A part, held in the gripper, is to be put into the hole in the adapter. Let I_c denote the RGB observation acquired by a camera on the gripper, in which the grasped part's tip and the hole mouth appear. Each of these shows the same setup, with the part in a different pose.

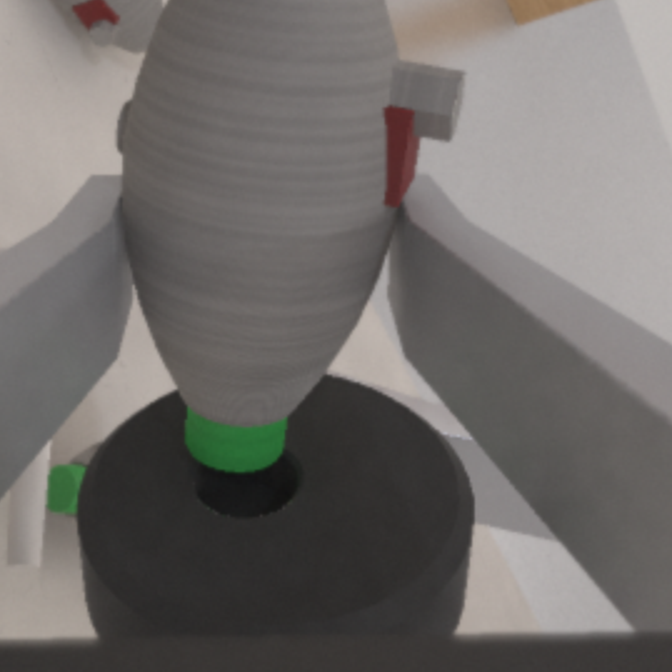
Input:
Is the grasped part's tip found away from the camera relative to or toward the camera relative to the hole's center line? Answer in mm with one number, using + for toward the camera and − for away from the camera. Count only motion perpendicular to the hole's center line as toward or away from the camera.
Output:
-3.8
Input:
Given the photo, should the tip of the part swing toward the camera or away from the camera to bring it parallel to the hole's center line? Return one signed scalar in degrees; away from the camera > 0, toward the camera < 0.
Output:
+9

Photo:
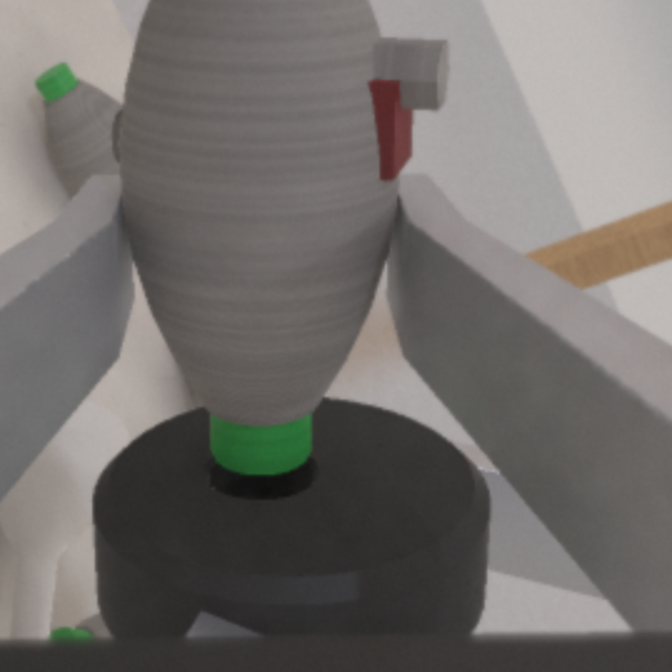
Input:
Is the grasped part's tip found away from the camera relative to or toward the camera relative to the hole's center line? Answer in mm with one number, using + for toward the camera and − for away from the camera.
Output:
0.0
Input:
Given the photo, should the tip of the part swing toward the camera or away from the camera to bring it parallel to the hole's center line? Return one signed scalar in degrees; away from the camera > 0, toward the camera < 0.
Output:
0

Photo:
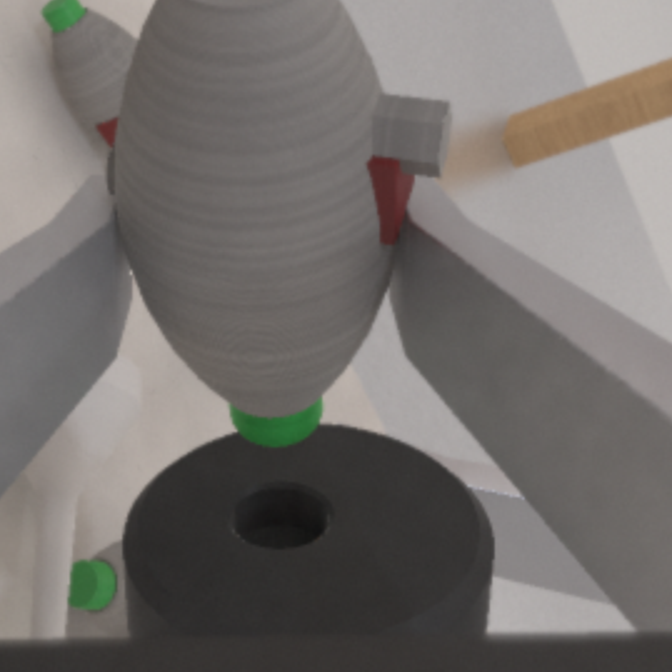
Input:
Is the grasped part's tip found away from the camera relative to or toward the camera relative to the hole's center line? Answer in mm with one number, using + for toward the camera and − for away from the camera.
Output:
-5.3
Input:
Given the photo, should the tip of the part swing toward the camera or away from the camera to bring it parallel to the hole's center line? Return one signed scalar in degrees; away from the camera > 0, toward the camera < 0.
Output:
-16

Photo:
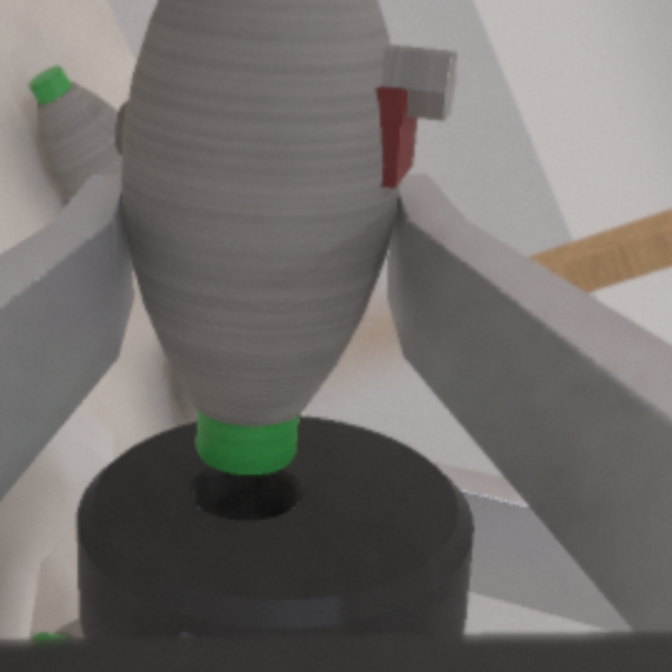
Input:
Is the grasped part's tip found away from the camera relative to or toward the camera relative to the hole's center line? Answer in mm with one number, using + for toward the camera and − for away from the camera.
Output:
-0.4
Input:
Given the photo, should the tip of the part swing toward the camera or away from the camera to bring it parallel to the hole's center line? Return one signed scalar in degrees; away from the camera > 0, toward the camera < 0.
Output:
0

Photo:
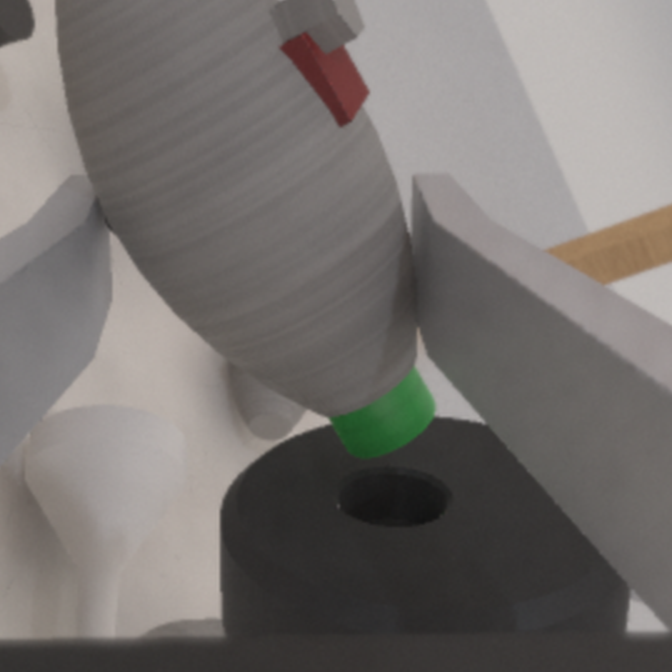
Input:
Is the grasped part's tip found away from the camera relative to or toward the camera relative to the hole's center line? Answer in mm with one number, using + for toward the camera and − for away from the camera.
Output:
-5.4

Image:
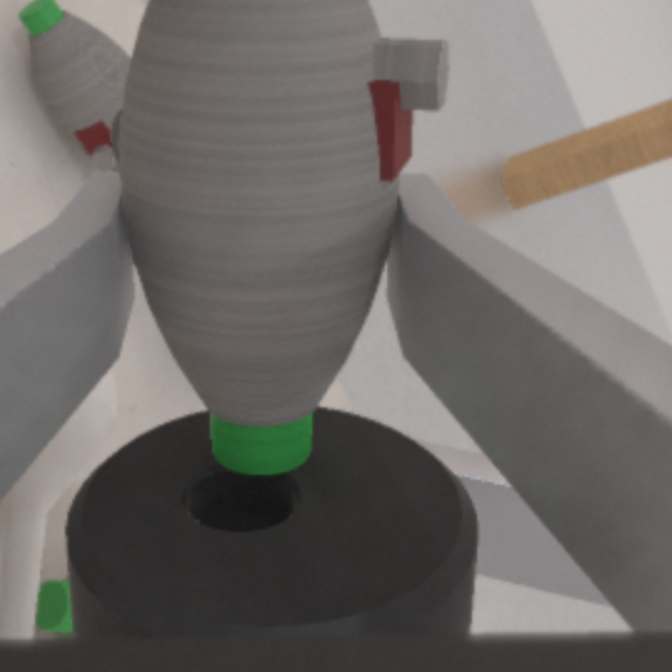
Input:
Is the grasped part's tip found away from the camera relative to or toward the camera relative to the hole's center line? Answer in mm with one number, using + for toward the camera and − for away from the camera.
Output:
-6.6
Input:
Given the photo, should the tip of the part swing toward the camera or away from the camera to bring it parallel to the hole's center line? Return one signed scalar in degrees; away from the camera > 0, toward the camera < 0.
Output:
+5
